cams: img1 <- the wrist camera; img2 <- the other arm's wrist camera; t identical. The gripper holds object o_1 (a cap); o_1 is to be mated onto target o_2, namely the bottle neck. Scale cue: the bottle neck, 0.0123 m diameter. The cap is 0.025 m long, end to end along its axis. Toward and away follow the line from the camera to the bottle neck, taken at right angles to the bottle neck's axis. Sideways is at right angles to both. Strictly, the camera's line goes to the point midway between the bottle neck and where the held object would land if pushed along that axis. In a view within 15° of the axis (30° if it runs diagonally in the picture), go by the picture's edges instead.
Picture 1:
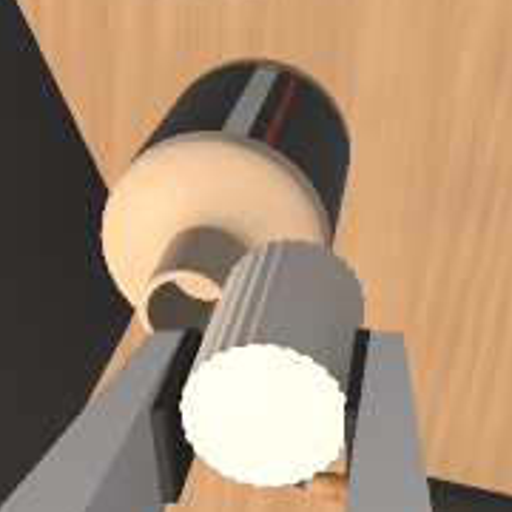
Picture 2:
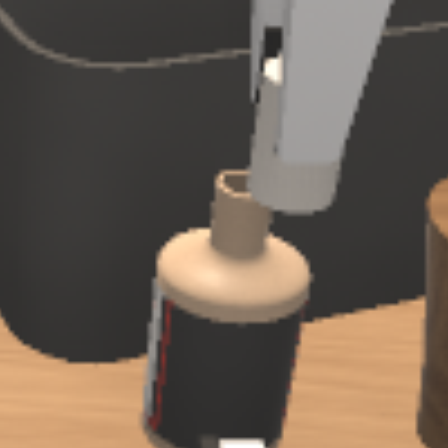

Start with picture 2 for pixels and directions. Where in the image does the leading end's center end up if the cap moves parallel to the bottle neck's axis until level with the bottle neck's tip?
[285, 220]
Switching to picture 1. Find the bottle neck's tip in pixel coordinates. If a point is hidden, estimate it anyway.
[185, 313]
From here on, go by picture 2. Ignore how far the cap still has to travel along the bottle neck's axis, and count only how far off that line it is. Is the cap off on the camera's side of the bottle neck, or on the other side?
the camera's side
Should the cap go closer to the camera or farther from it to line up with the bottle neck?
Farther
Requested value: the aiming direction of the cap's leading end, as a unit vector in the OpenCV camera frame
[-0.04, 0.81, 0.59]
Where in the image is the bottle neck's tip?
[246, 183]
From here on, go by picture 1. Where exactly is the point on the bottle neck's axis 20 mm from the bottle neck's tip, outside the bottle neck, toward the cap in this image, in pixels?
[147, 397]
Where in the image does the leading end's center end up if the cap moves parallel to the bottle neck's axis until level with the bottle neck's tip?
[300, 279]
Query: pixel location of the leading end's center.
[294, 303]
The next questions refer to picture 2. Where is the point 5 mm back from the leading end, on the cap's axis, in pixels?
[293, 168]
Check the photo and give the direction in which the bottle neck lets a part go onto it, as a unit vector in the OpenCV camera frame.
[-0.04, 0.81, 0.59]
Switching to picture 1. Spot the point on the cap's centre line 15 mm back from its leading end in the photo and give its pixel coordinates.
[278, 366]
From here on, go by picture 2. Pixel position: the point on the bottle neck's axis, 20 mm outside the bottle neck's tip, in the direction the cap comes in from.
[258, 94]
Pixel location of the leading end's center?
[290, 191]
